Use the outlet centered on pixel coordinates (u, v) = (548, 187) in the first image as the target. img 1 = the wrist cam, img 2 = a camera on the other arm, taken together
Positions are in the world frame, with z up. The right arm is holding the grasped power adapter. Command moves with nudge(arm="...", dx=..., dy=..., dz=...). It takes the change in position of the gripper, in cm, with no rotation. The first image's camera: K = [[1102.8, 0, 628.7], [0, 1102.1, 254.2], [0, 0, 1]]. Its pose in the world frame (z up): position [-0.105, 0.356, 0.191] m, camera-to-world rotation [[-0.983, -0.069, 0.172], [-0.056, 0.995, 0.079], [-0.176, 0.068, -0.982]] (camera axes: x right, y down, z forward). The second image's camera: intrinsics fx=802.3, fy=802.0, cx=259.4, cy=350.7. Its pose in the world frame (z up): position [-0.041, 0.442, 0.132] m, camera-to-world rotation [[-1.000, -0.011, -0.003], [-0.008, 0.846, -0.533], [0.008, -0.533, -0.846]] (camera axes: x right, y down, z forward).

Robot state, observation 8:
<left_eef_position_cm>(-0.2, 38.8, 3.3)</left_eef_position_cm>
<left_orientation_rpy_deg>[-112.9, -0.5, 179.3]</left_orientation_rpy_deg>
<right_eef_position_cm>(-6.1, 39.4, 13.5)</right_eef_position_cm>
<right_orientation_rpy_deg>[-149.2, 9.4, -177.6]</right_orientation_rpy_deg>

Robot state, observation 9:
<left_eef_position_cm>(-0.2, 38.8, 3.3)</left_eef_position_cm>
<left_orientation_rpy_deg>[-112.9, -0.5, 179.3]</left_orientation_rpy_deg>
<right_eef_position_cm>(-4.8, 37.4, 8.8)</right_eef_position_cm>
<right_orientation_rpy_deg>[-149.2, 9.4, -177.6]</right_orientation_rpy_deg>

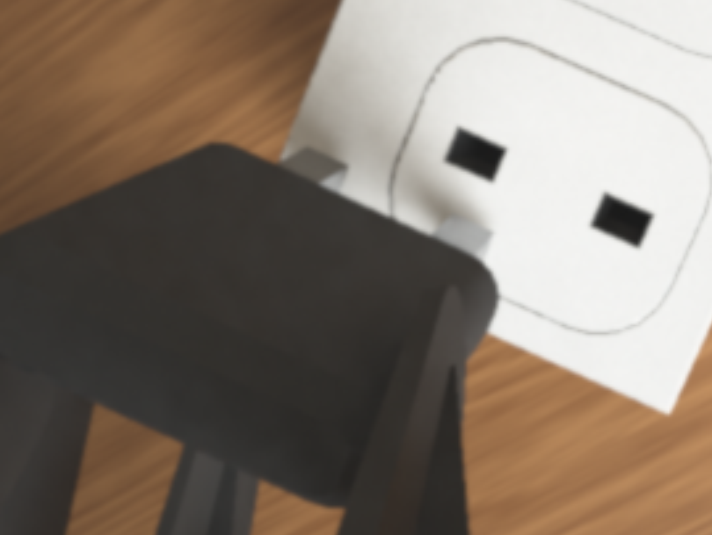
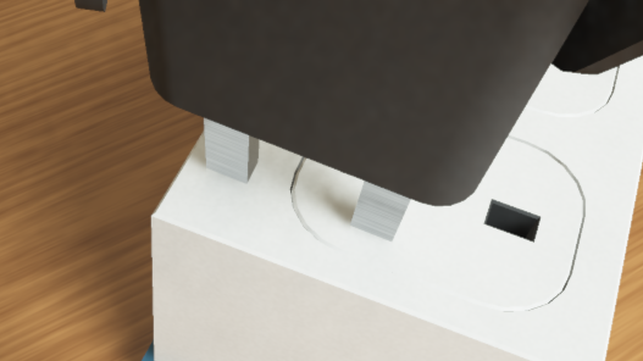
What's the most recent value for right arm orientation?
[-149.2, 9.4, -177.6]
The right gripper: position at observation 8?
(-6.1, 39.4, 13.5)
